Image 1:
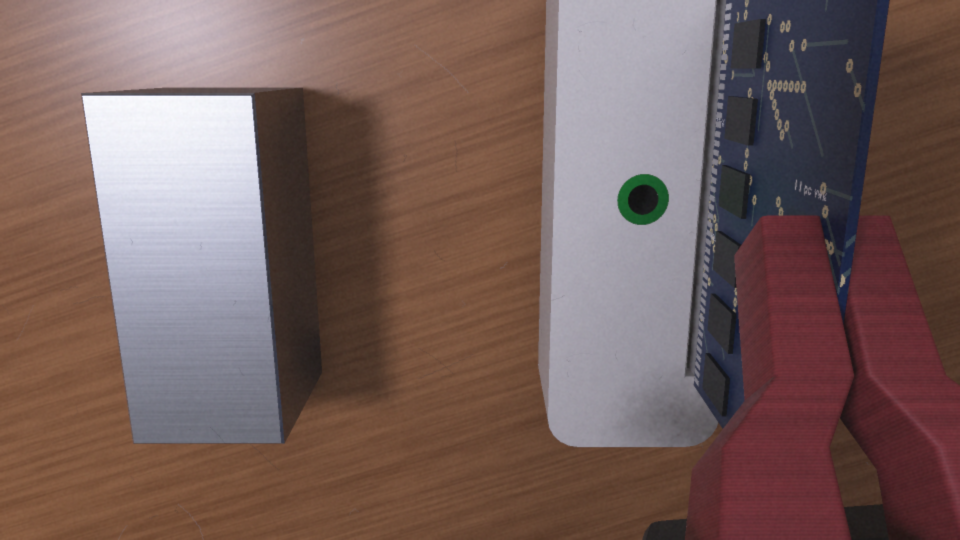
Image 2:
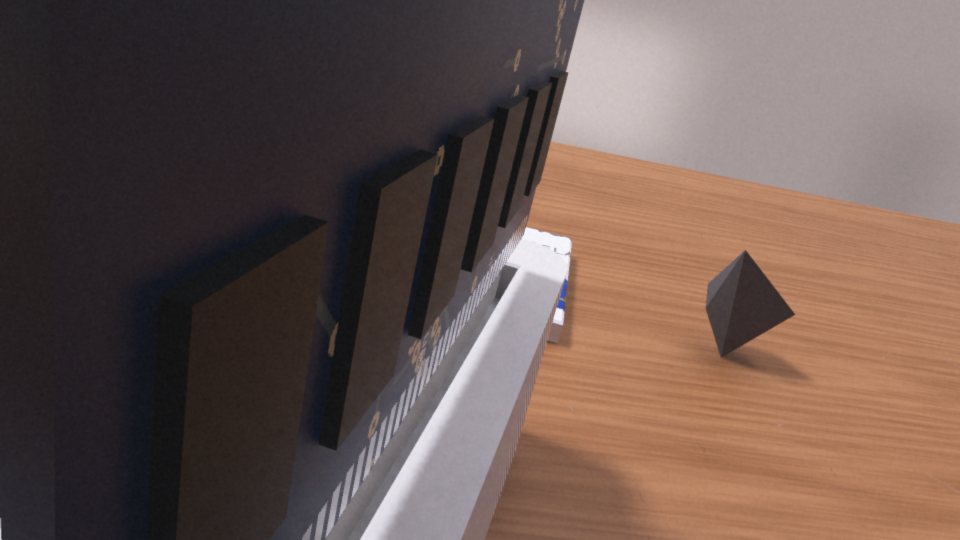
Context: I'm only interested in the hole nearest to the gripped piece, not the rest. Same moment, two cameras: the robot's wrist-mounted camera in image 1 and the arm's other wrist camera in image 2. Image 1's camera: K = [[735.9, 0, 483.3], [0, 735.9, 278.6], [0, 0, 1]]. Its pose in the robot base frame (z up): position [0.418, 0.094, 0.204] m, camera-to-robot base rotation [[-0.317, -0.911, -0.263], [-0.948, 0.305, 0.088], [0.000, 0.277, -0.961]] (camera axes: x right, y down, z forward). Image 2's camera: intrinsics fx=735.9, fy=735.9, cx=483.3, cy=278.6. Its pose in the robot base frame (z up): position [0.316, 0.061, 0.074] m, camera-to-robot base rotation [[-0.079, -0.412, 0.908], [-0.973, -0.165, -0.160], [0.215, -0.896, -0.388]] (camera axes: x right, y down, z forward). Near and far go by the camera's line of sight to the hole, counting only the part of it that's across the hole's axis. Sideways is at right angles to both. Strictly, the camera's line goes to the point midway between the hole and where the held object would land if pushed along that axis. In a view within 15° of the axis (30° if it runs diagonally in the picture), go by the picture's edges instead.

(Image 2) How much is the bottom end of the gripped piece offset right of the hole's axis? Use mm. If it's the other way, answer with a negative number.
0
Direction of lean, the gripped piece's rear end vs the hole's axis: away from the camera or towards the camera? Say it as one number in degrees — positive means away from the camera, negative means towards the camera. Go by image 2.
+0.2
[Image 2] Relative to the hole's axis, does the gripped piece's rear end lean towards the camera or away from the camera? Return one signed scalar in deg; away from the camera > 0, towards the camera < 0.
+0.2
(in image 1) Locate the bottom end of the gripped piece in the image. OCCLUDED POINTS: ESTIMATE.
(712, 204)
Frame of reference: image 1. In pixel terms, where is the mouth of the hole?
(705, 199)
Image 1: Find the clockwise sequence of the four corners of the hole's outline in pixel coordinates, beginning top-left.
(717, 1), (728, 1), (696, 371), (686, 371)
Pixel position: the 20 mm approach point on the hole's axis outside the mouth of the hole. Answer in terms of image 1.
(733, 216)
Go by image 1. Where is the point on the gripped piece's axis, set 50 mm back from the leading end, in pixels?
(805, 259)
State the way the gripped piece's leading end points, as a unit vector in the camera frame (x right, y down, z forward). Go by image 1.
[0.00, -0.27, 0.96]
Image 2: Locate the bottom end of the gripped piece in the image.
(425, 372)
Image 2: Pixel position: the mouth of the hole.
(415, 417)
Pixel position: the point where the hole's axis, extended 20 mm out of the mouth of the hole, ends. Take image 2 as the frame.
(459, 217)
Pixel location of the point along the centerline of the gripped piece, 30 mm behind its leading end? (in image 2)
(500, 29)
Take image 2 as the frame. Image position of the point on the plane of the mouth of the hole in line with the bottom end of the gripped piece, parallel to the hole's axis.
(415, 418)
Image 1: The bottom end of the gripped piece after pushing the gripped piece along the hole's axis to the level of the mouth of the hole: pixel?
(705, 200)
